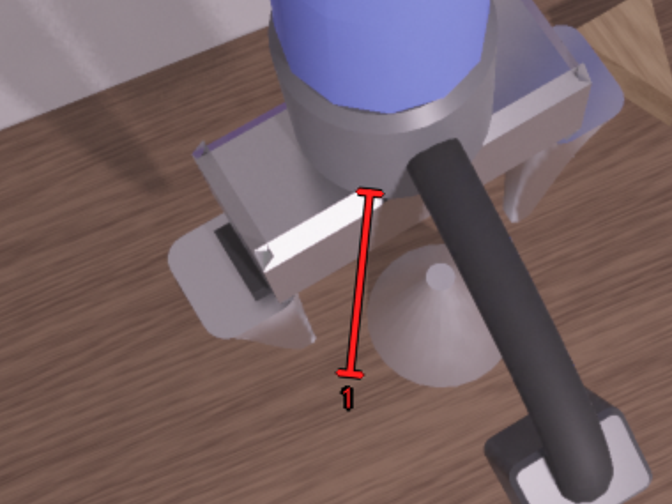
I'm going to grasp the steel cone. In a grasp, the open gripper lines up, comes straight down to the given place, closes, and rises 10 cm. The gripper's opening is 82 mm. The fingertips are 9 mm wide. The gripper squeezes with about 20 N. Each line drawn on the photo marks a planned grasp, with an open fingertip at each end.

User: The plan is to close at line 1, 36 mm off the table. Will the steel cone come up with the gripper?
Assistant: No.
